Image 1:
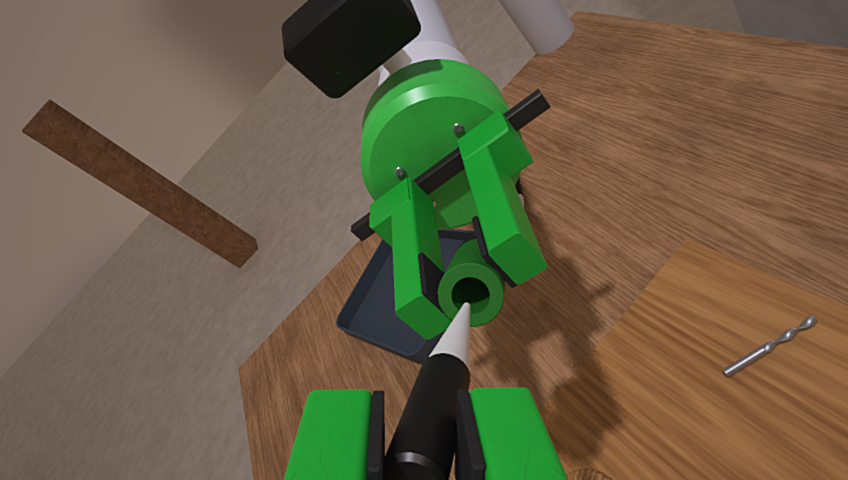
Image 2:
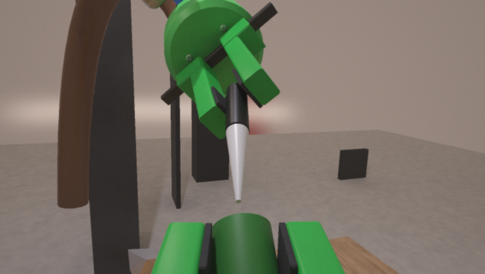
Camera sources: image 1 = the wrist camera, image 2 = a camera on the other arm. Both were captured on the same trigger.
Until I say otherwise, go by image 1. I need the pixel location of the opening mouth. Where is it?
(470,295)

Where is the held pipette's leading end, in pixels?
(466,306)

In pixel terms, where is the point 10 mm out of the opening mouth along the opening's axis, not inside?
(467,305)

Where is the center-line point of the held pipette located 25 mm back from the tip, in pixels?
(455,342)

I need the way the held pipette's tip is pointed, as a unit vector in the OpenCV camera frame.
[0.19, -0.27, 0.94]

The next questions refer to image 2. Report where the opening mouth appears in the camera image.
(241,228)

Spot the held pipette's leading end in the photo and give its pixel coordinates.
(238,201)

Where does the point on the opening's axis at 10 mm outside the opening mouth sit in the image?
(238,205)

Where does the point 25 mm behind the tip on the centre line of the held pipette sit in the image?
(237,156)

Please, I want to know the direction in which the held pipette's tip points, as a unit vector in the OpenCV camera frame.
[0.03, 0.66, -0.75]

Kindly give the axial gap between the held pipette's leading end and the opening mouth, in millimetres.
12

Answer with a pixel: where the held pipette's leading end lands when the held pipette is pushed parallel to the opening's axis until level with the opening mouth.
(241,228)

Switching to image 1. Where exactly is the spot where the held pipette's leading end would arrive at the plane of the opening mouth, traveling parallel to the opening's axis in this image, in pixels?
(470,295)

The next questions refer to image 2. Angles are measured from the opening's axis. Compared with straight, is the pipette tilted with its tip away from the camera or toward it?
It's tilted with its tip toward the camera.
